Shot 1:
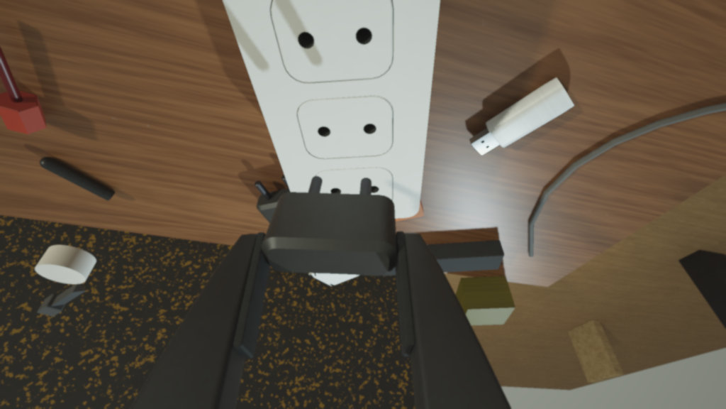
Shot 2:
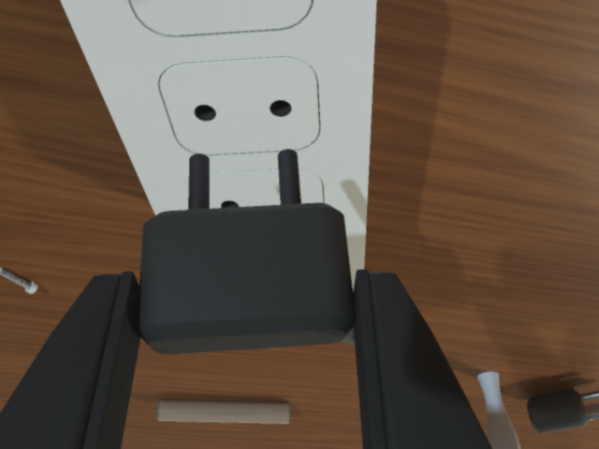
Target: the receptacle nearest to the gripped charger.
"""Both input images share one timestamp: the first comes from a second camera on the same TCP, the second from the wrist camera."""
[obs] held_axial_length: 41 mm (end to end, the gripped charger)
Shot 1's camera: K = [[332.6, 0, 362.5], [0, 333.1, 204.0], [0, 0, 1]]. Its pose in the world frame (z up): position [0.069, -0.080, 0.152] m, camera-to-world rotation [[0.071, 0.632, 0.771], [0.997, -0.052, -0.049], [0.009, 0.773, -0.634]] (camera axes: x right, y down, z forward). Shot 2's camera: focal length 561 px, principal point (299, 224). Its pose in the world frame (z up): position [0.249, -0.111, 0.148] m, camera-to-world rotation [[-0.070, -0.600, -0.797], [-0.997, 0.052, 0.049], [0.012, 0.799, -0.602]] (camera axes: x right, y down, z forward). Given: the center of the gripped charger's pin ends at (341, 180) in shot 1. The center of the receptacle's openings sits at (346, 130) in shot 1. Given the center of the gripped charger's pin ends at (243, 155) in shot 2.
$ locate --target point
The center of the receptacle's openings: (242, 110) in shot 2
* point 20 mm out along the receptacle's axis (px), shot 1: (345, 164)
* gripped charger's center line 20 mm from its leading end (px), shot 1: (336, 214)
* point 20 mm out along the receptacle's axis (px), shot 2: (238, 170)
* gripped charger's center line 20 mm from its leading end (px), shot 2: (245, 239)
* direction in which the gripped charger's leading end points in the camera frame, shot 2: [-0.07, -0.90, 0.44]
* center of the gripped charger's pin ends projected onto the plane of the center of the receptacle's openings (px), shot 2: (247, 89)
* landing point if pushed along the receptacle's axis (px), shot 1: (343, 143)
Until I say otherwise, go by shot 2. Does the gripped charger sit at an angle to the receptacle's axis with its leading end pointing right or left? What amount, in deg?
left, 5 degrees
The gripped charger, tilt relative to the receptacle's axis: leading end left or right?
left
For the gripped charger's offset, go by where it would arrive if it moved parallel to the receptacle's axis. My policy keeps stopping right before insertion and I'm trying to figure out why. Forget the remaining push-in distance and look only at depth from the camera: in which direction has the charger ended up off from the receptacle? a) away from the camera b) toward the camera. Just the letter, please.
b
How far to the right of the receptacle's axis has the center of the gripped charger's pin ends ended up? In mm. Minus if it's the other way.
1
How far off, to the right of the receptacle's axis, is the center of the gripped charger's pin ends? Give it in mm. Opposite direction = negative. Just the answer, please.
1
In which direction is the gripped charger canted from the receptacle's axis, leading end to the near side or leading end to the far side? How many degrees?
near side, 10 degrees
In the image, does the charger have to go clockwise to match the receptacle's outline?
No.
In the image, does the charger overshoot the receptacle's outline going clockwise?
Yes.
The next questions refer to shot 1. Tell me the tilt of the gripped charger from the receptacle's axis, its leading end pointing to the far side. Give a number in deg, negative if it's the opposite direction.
11
